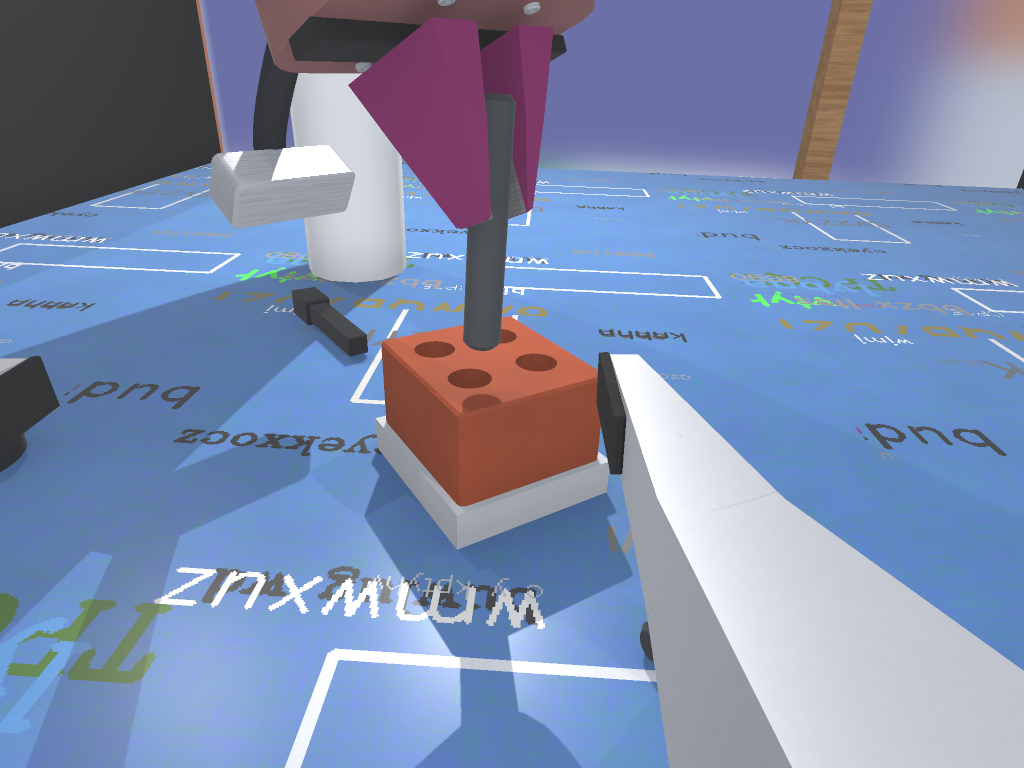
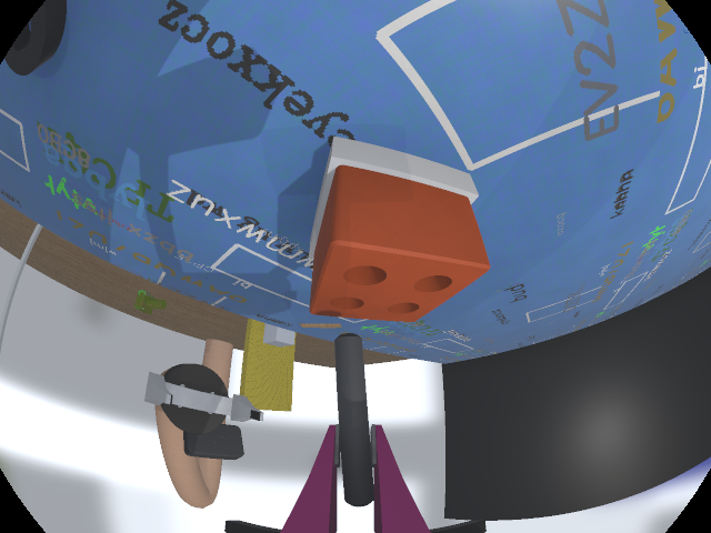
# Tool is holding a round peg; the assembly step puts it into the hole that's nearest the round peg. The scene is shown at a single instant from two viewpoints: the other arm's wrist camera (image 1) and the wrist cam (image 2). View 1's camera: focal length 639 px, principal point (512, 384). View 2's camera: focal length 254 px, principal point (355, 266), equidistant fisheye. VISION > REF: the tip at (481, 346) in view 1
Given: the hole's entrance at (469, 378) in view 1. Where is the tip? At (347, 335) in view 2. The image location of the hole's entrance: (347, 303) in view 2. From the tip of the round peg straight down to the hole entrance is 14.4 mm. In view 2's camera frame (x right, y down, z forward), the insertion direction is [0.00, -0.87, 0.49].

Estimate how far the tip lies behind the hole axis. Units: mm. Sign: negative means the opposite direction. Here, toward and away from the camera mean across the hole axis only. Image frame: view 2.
5.3

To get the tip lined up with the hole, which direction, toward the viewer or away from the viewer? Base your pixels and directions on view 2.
Toward

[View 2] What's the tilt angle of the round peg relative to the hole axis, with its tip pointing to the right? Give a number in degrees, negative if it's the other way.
-4

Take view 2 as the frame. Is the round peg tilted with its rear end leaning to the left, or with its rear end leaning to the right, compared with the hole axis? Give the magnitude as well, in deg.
4° right

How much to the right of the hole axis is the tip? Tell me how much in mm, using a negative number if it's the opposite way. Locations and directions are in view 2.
0.6

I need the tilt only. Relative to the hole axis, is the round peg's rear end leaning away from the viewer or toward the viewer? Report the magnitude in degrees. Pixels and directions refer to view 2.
1° toward

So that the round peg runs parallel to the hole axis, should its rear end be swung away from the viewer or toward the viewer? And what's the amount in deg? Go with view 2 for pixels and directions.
1° away
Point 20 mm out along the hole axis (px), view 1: (470, 327)
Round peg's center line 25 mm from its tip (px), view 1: (485, 276)
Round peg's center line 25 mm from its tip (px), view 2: (351, 388)
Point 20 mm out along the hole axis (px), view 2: (346, 345)
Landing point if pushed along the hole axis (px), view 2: (348, 307)
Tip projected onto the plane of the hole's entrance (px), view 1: (480, 382)
